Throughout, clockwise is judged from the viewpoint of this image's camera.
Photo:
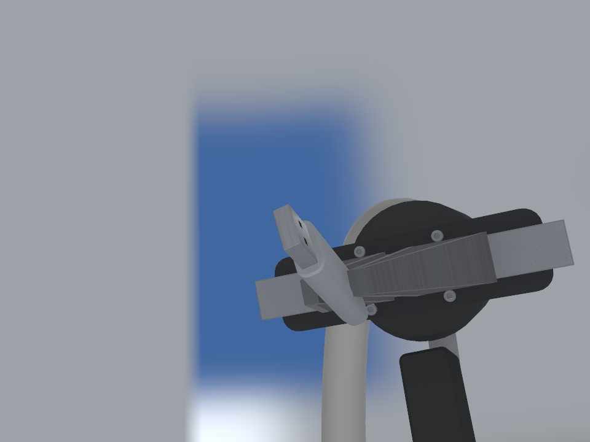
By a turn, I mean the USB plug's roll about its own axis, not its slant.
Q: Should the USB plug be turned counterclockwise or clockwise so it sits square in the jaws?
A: Clockwise
